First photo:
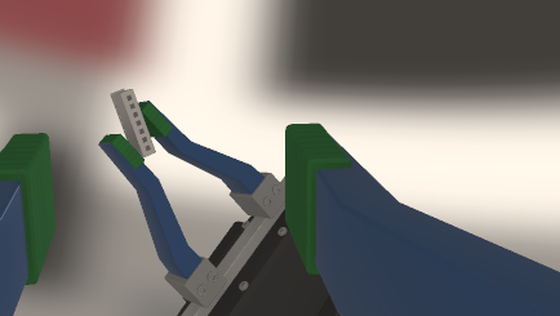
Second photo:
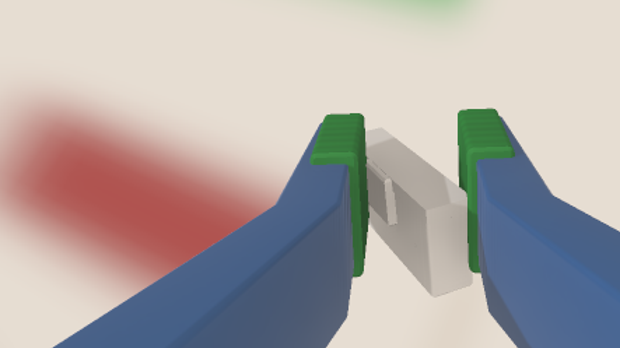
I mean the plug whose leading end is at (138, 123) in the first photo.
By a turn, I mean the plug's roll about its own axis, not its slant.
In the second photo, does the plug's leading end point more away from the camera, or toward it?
Away

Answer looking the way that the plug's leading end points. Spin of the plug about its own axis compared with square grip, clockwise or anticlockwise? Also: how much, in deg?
Anticlockwise, 23.6°

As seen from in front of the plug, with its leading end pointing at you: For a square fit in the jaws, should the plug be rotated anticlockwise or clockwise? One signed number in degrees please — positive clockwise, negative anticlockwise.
-23.6
